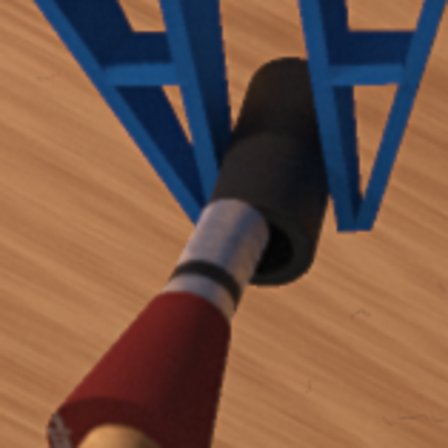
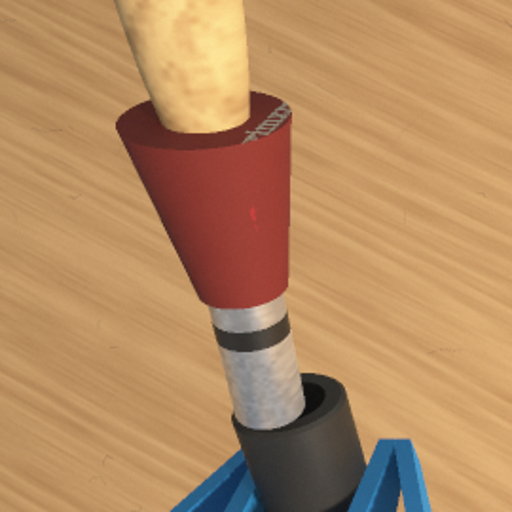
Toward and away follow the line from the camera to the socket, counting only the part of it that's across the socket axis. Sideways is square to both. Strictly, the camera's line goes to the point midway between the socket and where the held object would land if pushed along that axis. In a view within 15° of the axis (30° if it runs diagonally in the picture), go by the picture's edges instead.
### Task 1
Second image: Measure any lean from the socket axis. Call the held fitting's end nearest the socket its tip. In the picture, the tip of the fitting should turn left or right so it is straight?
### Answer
right
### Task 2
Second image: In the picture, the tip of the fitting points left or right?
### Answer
left
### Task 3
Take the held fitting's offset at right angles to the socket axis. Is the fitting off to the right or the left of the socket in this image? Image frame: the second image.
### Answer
The left
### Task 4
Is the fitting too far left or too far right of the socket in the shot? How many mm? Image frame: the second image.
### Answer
Left, 1.7 mm
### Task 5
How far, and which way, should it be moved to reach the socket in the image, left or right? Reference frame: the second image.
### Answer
1.7 mm right
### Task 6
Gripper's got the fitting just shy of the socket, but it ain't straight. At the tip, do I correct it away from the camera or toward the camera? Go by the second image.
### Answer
Toward
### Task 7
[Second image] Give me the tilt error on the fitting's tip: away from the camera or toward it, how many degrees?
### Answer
Away from the camera, 4°
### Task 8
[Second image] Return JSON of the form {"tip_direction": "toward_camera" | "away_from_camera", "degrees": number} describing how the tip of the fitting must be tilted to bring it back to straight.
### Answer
{"tip_direction": "toward_camera", "degrees": 4}
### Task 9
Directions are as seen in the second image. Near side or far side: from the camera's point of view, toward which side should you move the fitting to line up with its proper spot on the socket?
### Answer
Far side
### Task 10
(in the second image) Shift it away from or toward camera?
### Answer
Away
